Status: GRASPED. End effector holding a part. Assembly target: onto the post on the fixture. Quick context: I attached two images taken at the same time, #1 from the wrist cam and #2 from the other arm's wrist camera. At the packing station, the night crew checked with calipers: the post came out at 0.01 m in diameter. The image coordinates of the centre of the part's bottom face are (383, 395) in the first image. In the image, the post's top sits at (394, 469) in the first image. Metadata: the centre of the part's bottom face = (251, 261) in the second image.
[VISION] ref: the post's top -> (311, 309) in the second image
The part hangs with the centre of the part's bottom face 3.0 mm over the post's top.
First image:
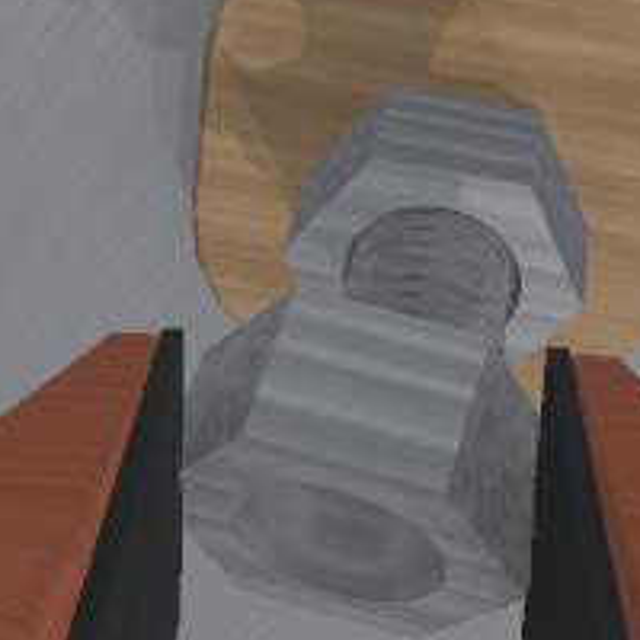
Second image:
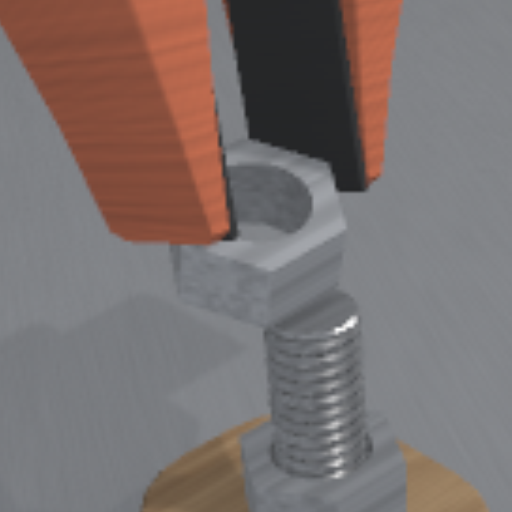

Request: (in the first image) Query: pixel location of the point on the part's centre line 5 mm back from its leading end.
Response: (355, 481)
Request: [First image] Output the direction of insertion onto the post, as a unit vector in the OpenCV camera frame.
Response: [0.15, -0.58, 0.80]
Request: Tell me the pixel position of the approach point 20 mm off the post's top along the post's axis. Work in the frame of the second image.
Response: (301, 124)
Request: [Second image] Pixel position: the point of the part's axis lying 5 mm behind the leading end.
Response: (254, 226)
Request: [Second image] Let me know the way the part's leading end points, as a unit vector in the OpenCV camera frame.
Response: [-0.22, 0.61, 0.76]
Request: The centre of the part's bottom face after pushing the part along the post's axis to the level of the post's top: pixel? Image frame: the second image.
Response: (253, 288)
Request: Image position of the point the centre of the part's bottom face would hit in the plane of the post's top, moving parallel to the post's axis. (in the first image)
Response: (391, 356)
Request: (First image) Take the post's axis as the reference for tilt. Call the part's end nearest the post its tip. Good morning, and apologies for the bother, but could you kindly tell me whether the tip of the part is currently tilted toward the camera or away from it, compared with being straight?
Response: Toward
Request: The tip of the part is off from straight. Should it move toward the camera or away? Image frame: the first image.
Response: away
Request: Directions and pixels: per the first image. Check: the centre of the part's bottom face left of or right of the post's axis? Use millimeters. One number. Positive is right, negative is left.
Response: -1.3
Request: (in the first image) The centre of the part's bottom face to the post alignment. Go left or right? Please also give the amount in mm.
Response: Right, 1.3 mm
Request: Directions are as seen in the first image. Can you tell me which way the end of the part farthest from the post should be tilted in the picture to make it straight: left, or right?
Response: Right
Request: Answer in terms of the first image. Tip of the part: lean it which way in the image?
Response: Left
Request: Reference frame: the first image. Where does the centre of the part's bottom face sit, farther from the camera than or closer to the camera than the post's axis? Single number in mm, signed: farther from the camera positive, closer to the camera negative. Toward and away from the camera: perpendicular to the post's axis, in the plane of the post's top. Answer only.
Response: -7.6
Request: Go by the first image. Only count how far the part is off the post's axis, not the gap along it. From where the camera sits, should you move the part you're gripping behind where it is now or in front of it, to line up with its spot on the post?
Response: Behind
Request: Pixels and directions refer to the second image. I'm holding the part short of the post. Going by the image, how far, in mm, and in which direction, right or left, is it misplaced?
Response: 5.6 mm, left
